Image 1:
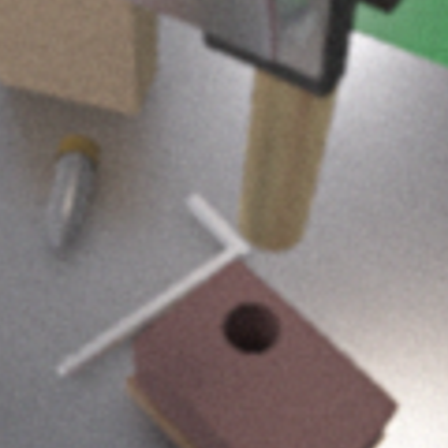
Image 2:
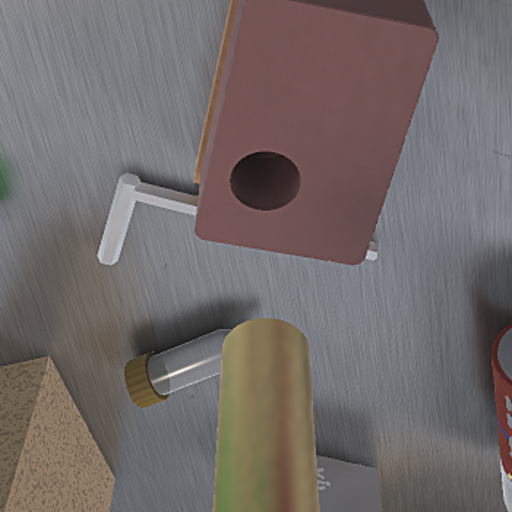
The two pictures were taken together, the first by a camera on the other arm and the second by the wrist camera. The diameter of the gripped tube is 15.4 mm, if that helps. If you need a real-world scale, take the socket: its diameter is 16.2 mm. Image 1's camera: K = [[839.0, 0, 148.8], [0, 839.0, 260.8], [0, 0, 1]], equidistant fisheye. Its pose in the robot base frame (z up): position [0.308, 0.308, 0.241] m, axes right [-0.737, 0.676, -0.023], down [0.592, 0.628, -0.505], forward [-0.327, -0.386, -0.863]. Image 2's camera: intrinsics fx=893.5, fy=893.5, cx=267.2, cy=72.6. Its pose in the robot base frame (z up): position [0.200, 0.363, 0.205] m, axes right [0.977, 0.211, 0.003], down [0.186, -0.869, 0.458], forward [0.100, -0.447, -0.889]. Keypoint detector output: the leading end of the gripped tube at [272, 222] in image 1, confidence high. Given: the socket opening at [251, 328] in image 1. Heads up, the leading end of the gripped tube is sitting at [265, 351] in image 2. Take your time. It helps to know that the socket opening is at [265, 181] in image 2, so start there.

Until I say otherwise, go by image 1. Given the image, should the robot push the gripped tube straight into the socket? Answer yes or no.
Yes. It's lined up and straight, so push it straight in.
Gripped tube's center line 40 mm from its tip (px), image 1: [293, 101]
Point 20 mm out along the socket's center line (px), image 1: [258, 293]
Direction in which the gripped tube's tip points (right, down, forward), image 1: [0.03, 0.50, 0.86]
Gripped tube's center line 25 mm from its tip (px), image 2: [266, 473]
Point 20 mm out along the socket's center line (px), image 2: [265, 235]
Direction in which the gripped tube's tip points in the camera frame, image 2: [-0.01, -0.46, 0.89]
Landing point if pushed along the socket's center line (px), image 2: [265, 181]
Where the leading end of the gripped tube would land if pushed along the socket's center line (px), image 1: [252, 328]
